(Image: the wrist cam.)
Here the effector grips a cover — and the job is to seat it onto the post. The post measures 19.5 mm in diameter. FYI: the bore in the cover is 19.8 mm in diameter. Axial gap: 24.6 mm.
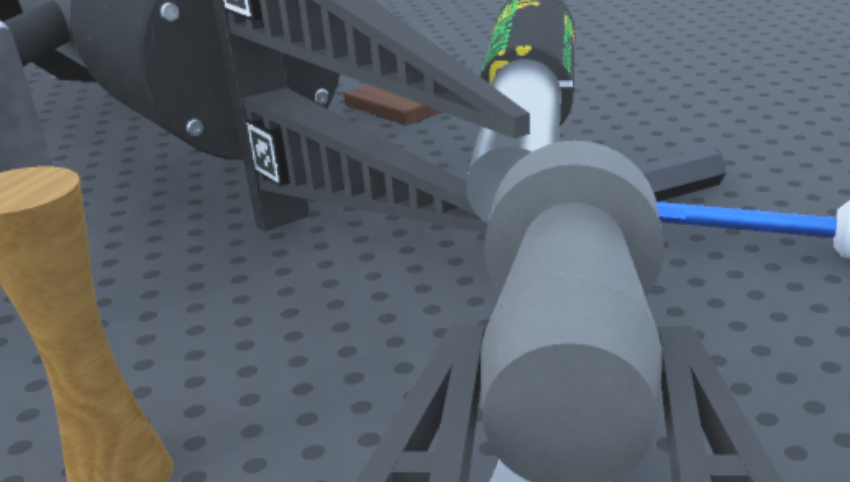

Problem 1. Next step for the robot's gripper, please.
Swing the cover's rear end 4.5° farther from the camera, pivoting on its leading end. Move the cover 13.2 mm left and 5.6 mm farther from the camera. Then push it straight on.
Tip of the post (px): (511, 189)
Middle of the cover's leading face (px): (574, 221)
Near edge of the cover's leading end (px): (583, 140)
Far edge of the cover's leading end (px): (567, 295)
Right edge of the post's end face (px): (556, 193)
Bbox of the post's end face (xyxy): [465, 146, 556, 229]
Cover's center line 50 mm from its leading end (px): (571, 352)
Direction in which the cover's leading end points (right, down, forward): [0.02, -0.45, 0.89]
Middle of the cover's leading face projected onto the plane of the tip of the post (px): (575, 170)
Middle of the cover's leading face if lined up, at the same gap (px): (503, 241)
